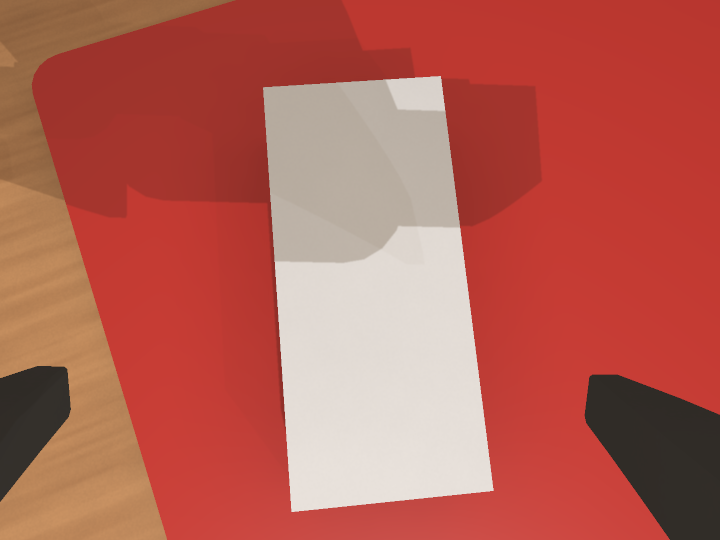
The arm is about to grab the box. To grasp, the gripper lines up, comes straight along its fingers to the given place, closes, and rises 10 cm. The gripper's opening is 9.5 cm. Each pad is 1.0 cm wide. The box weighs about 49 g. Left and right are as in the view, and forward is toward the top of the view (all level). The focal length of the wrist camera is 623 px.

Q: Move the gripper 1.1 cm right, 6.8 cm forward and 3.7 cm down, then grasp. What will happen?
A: The fingers miss it, and close on air.

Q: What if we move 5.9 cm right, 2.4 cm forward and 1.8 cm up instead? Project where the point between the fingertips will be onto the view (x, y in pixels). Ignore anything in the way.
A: [690, 248]

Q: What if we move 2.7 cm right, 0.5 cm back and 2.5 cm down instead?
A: [454, 418]

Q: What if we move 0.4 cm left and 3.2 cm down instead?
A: [315, 393]
